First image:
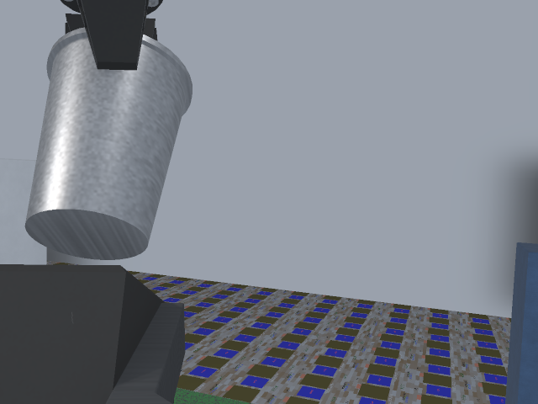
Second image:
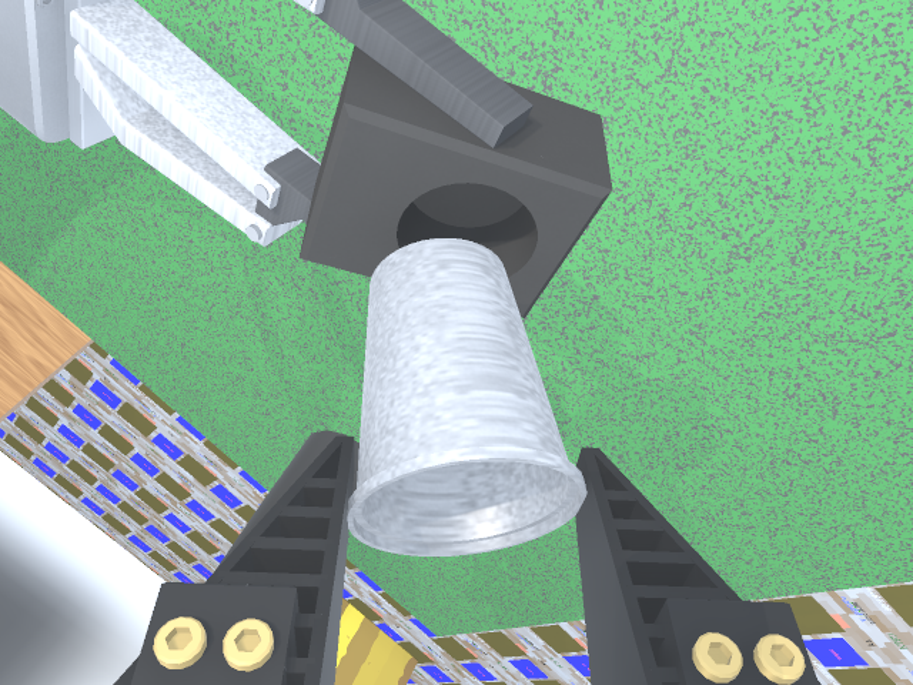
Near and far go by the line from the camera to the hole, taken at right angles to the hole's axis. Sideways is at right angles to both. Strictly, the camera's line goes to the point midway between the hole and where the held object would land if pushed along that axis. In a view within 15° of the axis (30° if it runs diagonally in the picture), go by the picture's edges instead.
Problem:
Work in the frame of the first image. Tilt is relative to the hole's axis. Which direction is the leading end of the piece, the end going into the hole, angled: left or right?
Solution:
left
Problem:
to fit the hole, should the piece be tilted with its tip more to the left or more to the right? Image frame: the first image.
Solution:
right
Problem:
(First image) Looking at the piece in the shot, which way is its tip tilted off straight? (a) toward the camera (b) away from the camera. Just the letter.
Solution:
a
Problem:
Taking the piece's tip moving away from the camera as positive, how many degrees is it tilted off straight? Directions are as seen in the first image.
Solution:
-8°
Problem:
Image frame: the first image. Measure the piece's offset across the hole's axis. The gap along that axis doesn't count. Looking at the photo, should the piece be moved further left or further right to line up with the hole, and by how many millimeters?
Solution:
Further left, 1 mm
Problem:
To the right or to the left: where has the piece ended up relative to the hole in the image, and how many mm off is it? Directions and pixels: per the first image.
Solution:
To the right, 1 mm
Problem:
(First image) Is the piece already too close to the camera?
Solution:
Yes
